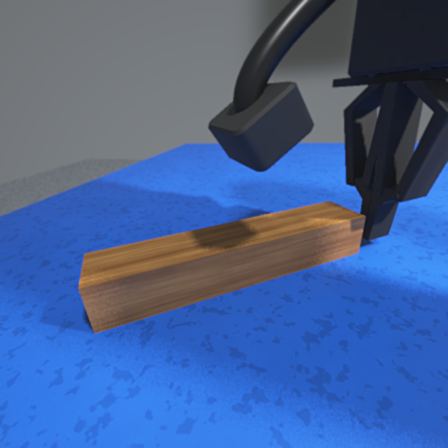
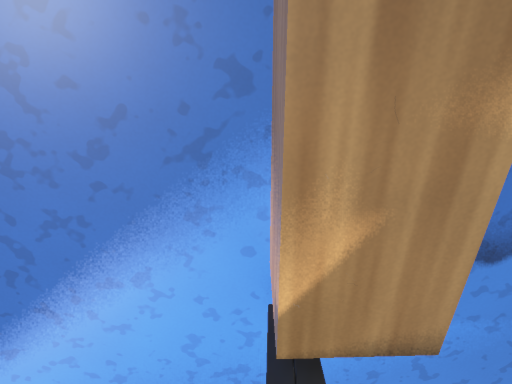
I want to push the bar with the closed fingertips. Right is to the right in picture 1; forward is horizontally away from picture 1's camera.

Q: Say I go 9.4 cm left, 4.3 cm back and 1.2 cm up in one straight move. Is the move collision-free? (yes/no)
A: no
